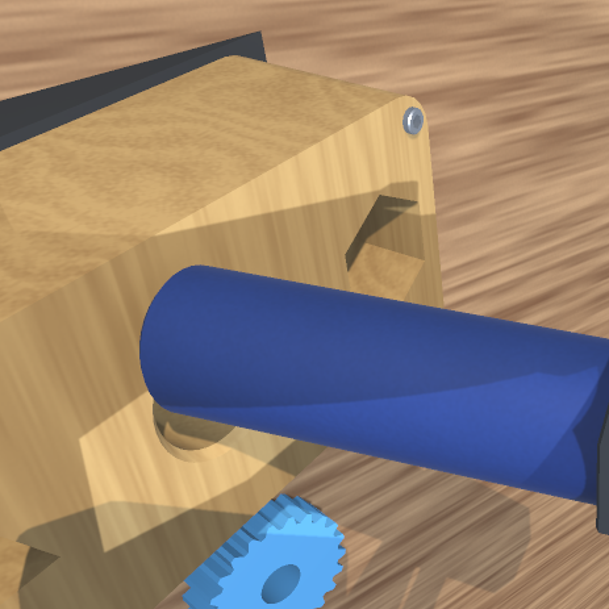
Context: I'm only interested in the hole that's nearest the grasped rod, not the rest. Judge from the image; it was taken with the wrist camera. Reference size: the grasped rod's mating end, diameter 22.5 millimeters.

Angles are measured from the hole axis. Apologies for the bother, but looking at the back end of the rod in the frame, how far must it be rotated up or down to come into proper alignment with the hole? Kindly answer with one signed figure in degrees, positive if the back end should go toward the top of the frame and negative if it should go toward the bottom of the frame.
-8°
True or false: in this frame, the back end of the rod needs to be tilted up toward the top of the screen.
False
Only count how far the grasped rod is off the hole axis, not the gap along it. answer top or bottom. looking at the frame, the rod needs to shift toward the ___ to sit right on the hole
bottom
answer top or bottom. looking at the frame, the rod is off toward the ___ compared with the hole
top
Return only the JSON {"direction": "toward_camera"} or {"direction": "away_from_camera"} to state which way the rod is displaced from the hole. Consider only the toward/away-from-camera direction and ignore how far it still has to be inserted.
{"direction": "toward_camera"}
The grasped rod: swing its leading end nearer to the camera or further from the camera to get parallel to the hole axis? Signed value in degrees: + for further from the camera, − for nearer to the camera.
5
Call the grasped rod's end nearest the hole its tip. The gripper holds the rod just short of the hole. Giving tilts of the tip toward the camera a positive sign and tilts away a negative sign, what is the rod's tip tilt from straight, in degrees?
+5°
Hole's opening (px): (217,387)
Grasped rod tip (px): (187,338)
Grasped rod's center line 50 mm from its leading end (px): (500,401)
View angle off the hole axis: 50 deg
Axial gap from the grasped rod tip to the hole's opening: 3 mm
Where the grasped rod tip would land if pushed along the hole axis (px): (170,332)
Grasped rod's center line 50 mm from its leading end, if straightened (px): (473,442)
